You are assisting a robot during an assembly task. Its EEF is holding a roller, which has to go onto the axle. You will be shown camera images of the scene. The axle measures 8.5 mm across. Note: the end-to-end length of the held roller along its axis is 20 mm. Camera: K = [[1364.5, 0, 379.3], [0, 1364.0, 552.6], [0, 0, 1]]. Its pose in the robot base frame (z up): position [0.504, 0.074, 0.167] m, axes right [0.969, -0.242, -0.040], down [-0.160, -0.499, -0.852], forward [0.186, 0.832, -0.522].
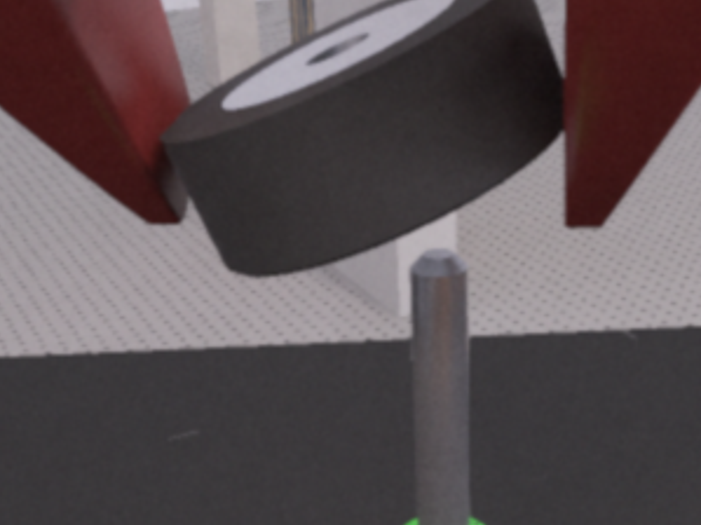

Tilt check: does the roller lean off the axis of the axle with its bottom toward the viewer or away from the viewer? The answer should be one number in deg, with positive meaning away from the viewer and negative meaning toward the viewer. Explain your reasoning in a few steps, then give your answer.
If it were straight, the roller would be seen about 74° from end-on
It's seen about 76° from end-on
Its top leans 76 - 74 = 2° away from the viewer, so its bottom points toward the viewer
Answer: -2

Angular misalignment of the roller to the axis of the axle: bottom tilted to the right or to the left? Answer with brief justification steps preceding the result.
Bottom at (395, 185)
10 mm back along its center line: (366, 118)
If it were straight, that would be at (393, 113)
The difference has a component of 26.6 px to the left
At about 7.26 px/mm, that's 26.6 / 7.26 = 3.7 mm
Its top leans asin(3.7 / 10) = 22° that way, so its bottom points to the right
Answer: Right

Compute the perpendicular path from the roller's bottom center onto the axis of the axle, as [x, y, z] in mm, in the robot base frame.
[5.5, -2.0, 0.0]

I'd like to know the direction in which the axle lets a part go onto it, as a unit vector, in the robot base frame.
[0.00, 0.00, -1.00]

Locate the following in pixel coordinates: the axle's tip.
(438, 253)

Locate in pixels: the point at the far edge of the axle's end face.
(437, 248)

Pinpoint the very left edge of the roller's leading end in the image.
(227, 258)

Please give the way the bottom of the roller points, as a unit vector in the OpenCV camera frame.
[0.40, 0.80, 0.45]

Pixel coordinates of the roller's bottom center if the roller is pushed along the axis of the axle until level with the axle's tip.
(398, 253)

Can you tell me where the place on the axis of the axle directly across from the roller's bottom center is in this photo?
(437, 184)
